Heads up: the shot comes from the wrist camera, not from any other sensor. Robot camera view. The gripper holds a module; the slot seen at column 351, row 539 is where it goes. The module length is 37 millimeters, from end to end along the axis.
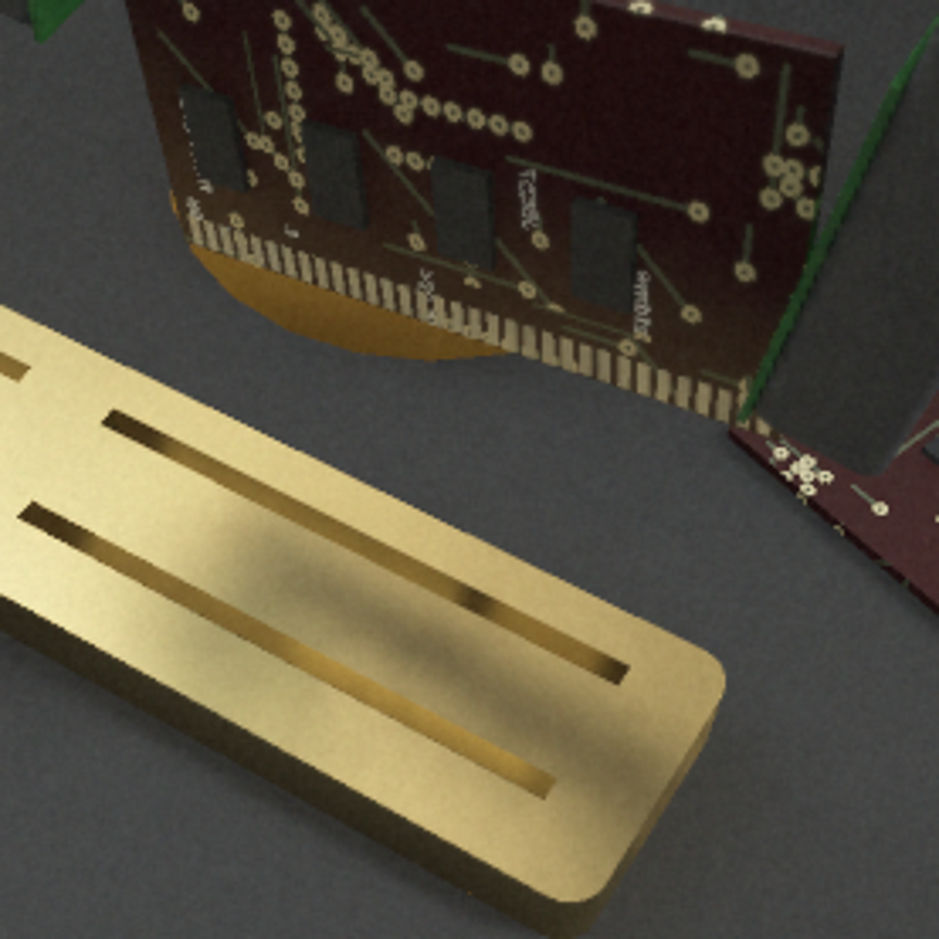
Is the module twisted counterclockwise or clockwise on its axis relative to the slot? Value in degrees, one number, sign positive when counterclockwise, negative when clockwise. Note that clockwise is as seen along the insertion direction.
0.0
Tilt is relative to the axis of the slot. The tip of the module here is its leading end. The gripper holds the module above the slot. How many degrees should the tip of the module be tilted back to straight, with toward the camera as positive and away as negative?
-6.1°
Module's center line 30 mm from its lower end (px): [438, 41]
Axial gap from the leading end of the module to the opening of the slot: 26.2 mm
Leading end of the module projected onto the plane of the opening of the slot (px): [455, 495]
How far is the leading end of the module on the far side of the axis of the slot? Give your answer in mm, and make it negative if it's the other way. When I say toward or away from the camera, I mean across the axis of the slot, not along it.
5.8
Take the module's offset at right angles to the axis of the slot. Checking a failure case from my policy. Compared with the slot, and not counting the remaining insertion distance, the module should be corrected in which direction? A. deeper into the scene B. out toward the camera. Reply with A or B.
B
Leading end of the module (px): [461, 329]
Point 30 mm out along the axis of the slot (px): [340, 349]
